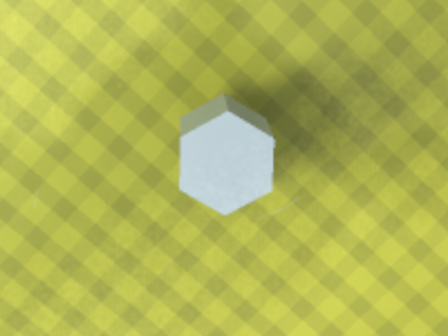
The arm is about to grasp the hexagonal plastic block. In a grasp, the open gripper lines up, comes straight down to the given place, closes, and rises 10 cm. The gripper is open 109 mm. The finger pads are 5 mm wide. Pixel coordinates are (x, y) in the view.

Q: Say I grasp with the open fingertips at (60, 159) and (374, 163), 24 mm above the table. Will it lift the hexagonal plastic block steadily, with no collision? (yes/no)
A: yes
